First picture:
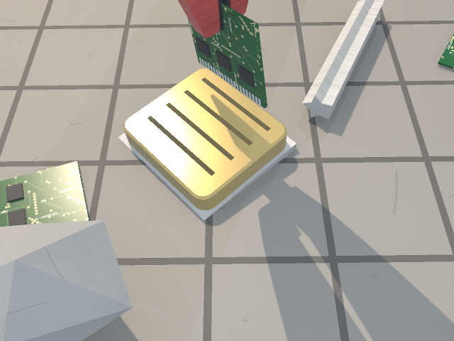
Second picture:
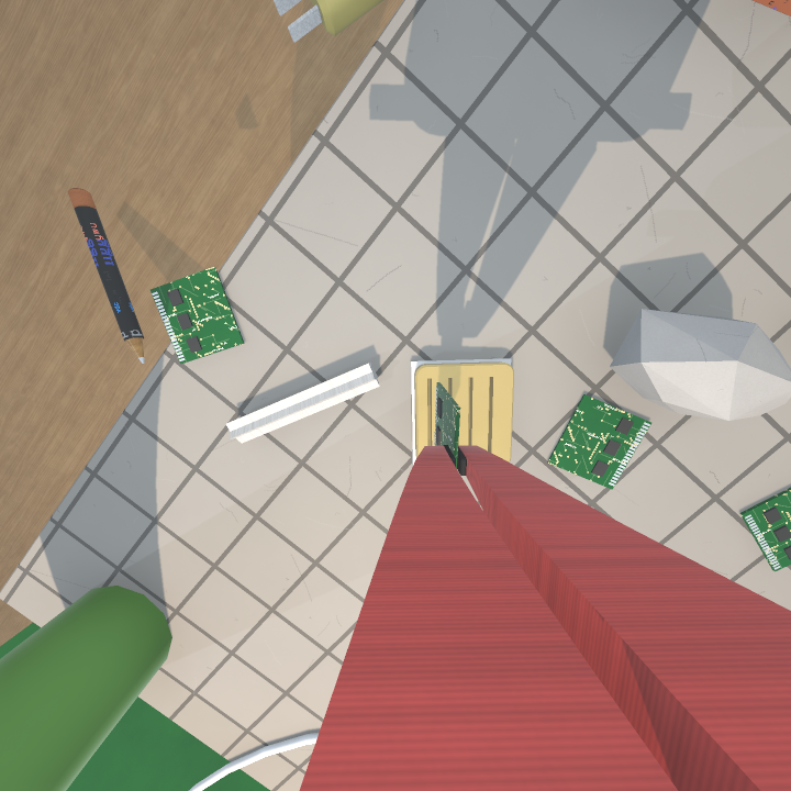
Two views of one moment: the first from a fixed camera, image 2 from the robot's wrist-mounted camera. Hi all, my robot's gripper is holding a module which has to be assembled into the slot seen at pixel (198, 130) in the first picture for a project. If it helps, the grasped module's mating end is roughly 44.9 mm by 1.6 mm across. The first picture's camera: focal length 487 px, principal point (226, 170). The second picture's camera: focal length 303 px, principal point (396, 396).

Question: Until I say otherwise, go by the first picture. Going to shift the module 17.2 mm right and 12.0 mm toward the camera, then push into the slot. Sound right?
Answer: No. That move goes the wrong way. Swing the module's back end 4° right and 4° toward the camera, pivoting on its leading end. Move the module 17.2 mm left and 12.0 mm toward the camera. Then push it straight in.
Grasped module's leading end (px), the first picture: (231, 83)
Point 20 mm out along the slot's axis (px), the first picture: (193, 100)
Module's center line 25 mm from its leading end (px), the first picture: (222, 37)
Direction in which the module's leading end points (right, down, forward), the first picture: [0.14, 0.59, 0.79]
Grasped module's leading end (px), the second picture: (436, 425)
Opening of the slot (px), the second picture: (470, 418)
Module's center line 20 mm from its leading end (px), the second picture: (444, 441)
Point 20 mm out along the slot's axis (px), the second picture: (480, 427)
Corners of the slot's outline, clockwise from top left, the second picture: (468, 377), (472, 377), (471, 456), (467, 457)
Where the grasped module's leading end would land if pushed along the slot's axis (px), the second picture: (432, 418)
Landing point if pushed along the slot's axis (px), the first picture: (233, 105)
